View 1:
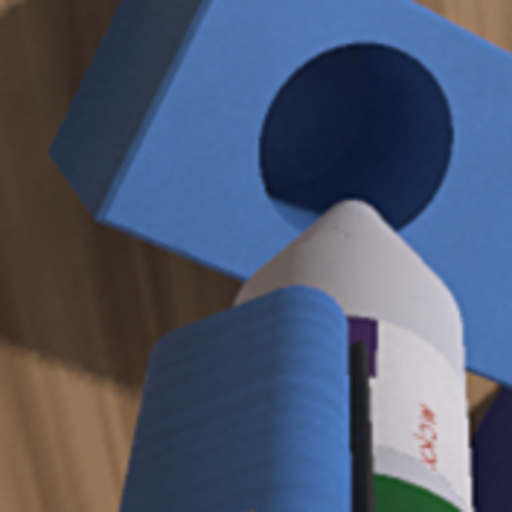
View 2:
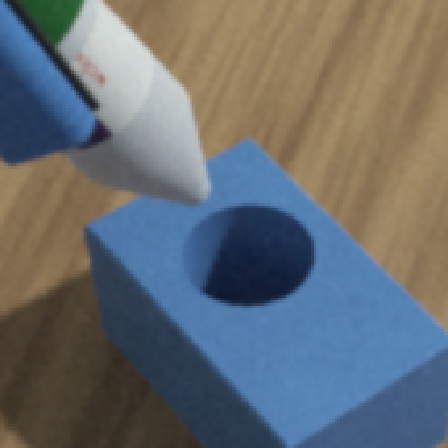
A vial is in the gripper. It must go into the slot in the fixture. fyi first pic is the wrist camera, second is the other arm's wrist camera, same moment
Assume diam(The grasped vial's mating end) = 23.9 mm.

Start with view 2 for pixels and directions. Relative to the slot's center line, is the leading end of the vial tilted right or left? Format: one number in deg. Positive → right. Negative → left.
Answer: 28
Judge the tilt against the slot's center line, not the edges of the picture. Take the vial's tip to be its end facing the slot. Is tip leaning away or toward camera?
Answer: away
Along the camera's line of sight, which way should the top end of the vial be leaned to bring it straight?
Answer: Away from the camera
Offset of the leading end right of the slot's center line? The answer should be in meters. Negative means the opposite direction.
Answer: -0.0091
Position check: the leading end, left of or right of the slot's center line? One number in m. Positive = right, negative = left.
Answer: -0.0091
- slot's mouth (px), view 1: [358, 145]
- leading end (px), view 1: [351, 222]
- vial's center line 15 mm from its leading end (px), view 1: [347, 299]
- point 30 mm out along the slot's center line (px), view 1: [459, 207]
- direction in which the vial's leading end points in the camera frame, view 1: [0.05, -0.44, 0.89]
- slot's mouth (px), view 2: [248, 254]
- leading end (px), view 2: [196, 193]
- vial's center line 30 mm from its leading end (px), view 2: [107, 105]
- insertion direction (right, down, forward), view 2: [-0.07, 0.60, 0.80]
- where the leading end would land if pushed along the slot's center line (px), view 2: [203, 255]
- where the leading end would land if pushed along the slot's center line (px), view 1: [297, 181]
